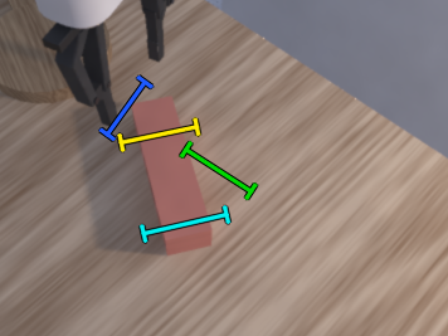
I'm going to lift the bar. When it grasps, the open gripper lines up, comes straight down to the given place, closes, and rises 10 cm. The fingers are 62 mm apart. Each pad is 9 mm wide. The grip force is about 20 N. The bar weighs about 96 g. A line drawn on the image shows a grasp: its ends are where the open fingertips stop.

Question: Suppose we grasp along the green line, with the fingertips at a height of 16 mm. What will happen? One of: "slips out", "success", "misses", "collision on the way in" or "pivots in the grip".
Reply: collision on the way in
